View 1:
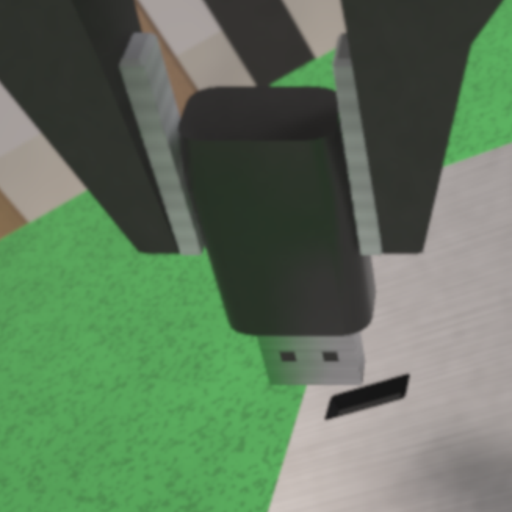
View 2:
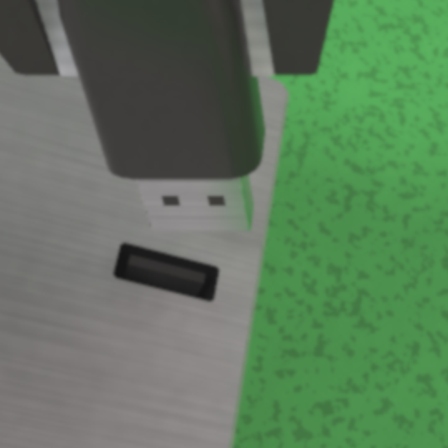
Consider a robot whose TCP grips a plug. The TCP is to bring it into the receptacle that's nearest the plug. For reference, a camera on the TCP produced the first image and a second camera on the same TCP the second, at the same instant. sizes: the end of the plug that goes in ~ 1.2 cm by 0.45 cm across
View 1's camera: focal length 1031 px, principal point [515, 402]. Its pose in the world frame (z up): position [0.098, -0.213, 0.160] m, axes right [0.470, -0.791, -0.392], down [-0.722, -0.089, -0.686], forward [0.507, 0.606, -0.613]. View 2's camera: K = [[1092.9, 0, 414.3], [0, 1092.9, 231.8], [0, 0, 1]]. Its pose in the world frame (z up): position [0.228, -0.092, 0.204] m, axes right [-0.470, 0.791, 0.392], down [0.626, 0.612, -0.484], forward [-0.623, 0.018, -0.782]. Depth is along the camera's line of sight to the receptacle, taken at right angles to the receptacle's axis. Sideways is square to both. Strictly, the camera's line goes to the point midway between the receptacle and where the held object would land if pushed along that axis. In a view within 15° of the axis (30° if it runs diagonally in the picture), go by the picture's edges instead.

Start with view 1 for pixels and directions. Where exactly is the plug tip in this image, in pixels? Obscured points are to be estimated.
[318, 373]
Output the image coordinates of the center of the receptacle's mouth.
[367, 396]
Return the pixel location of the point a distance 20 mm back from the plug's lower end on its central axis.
[292, 258]
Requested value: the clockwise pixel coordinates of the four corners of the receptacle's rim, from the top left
[330, 395], [410, 372], [405, 398], [323, 421]
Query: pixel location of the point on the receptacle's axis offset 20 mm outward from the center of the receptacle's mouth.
[290, 286]
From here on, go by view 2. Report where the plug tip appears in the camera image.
[203, 218]
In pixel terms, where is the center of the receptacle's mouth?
[167, 272]
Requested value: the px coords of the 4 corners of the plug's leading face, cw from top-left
[156, 204], [254, 204], [251, 232], [151, 232]
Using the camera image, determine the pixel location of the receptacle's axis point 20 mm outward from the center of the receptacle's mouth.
[206, 189]
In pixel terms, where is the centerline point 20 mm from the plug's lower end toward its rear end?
[175, 96]
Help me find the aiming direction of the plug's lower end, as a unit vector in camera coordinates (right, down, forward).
[0.00, 0.64, 0.77]
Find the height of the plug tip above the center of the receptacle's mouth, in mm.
9
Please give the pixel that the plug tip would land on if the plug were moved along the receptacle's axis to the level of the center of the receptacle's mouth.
[187, 251]
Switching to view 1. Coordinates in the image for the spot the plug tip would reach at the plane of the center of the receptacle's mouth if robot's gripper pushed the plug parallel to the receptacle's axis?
[350, 418]
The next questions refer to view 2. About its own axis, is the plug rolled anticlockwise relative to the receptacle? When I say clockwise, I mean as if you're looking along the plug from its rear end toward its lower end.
yes
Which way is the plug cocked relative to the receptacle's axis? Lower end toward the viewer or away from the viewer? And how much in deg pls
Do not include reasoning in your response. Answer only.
2° toward
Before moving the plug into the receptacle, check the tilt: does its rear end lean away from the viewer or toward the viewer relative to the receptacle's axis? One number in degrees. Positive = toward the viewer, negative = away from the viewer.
-2
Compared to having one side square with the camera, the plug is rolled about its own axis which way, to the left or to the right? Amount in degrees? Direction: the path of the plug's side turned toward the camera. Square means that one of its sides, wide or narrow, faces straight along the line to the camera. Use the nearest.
17° left
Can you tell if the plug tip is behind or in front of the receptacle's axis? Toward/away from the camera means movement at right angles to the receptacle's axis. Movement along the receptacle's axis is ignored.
behind
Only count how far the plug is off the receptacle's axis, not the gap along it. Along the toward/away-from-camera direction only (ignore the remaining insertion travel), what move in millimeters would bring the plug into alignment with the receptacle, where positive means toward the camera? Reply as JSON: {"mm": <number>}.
{"mm": 4}
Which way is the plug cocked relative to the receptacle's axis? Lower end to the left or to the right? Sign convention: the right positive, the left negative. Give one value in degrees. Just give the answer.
24
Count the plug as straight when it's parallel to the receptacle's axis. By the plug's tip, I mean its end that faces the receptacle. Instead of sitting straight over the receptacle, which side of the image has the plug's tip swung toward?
Right
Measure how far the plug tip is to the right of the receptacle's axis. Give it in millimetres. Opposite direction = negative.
1
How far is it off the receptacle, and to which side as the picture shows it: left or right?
1 mm to the right
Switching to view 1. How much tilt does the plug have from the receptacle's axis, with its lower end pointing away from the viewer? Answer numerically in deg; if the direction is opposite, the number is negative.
19
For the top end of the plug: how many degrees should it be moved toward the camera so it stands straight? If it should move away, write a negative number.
-19°
